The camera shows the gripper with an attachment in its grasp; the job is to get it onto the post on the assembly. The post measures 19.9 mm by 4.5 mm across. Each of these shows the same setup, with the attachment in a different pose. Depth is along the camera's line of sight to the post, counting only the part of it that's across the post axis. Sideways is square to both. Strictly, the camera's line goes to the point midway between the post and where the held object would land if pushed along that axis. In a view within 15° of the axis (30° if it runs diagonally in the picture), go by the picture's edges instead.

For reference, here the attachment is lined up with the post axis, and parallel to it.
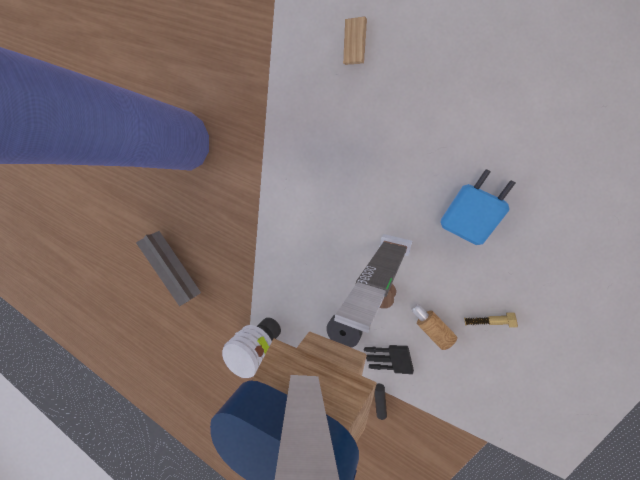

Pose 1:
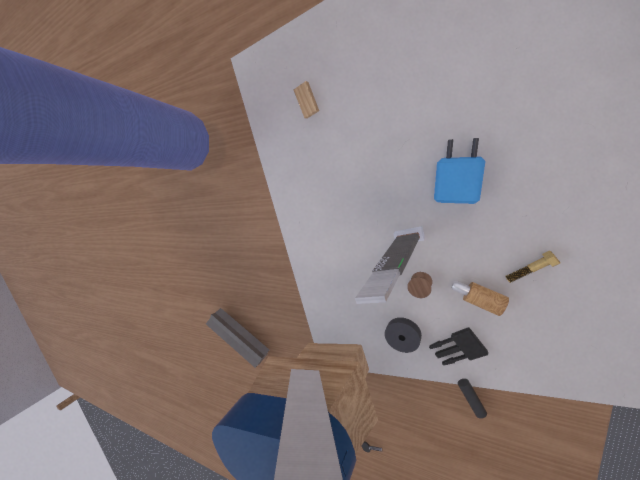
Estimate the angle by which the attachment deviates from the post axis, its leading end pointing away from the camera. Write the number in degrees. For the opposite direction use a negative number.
0

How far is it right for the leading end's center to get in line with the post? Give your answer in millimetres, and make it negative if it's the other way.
-0.4

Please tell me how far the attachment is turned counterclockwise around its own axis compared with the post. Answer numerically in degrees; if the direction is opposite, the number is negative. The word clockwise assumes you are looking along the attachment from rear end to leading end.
0

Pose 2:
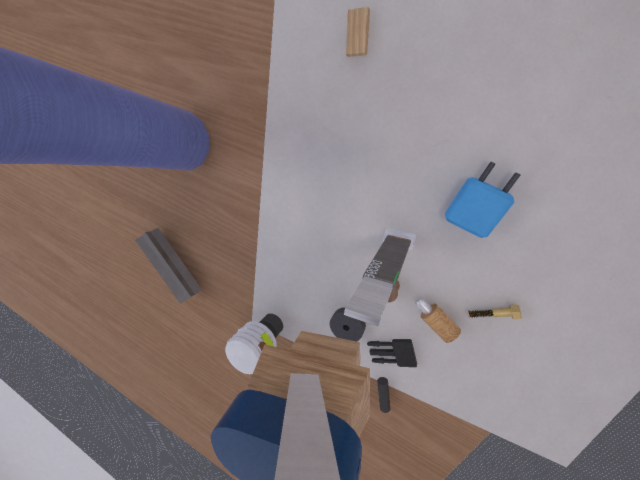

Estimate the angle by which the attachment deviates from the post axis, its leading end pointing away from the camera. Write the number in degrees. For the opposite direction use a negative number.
-2

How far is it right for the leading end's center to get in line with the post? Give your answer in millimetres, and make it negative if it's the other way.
7.0

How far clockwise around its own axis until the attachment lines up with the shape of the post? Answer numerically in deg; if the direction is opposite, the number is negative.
9

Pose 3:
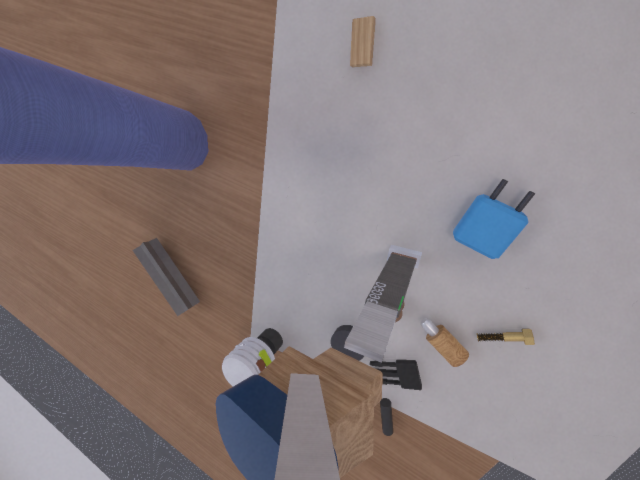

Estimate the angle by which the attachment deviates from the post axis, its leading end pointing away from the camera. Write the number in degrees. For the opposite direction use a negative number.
0

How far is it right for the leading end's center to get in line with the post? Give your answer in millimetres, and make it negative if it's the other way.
0.0

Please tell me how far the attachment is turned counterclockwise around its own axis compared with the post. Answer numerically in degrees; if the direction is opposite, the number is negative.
13

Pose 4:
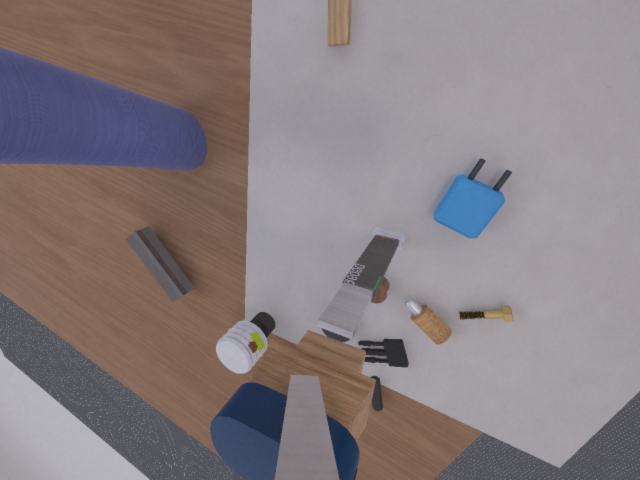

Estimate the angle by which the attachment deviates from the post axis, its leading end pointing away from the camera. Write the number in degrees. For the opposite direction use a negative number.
2

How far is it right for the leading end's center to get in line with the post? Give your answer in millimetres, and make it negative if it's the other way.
-4.8

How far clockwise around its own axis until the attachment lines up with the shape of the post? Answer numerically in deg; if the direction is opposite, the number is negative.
1

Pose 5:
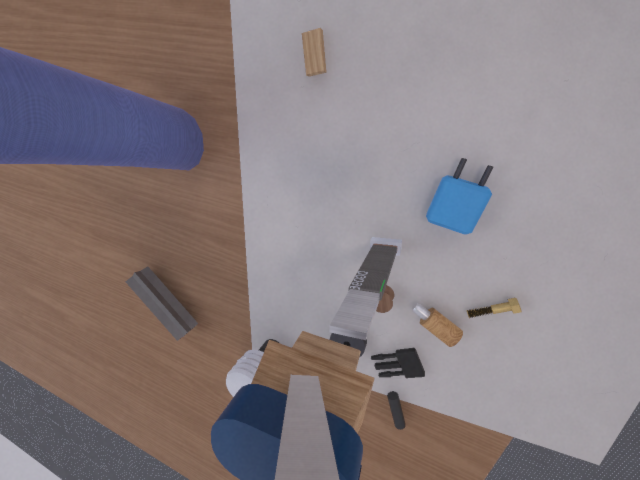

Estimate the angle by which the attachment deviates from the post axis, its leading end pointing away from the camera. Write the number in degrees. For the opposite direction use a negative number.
1

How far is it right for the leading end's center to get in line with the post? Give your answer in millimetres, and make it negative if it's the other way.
4.6

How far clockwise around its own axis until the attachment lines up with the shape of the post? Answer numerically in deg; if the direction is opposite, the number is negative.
-9

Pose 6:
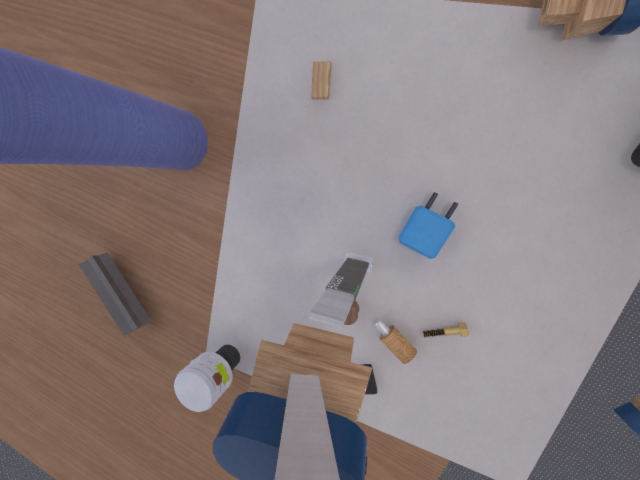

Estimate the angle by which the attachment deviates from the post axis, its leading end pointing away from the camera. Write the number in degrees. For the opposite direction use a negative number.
-14

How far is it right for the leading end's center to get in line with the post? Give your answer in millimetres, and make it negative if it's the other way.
-2.9

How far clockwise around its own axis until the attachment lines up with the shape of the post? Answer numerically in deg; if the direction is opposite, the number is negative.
0

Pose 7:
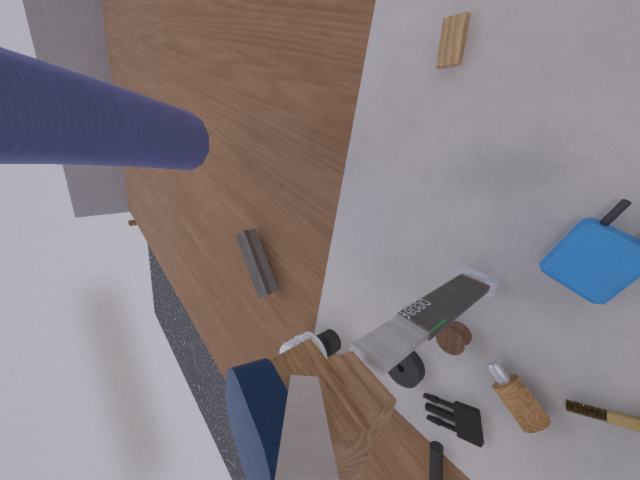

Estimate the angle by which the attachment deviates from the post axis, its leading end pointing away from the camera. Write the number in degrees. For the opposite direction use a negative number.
-2

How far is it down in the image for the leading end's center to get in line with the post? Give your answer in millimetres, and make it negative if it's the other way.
-9.1

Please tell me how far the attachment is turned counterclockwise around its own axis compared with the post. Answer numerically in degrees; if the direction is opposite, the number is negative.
0
